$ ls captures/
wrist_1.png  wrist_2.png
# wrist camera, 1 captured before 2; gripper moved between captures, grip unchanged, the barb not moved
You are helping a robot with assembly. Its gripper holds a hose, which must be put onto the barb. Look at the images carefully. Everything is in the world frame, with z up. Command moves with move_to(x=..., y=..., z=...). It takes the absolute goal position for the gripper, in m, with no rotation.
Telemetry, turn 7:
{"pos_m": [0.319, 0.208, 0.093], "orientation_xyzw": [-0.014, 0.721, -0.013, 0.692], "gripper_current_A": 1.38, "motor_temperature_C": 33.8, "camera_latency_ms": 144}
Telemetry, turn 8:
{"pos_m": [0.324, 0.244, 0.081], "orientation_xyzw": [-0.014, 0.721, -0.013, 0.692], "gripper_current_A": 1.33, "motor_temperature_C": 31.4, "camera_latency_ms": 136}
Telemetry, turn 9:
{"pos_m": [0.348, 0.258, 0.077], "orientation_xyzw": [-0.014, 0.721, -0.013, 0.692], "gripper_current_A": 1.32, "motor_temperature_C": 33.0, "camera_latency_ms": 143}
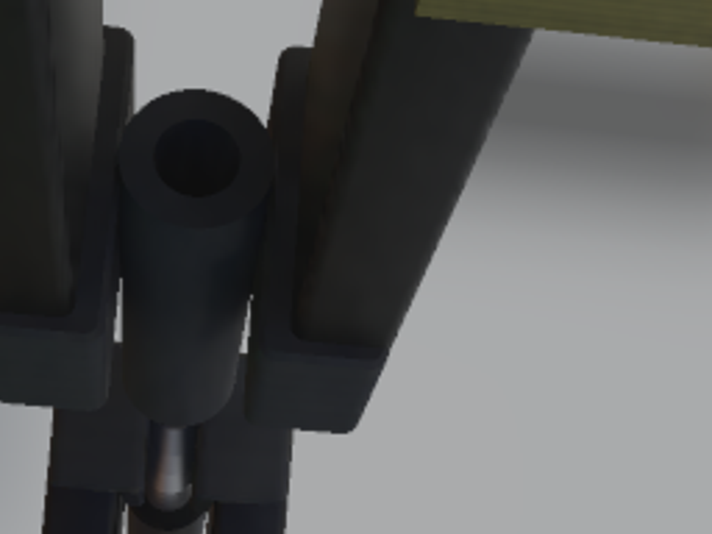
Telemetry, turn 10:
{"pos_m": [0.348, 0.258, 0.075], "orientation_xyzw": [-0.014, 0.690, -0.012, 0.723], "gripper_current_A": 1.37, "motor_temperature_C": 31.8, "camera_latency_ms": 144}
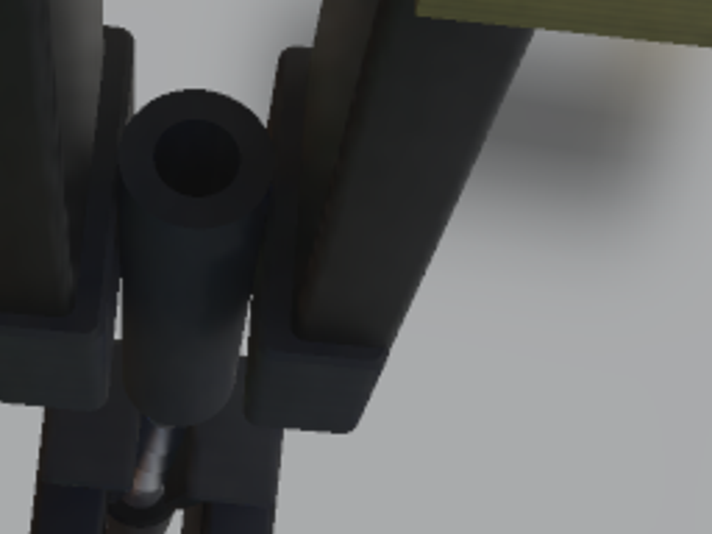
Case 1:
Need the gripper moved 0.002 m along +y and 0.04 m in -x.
move_to(x=0.308, y=0.260, z=0.075)
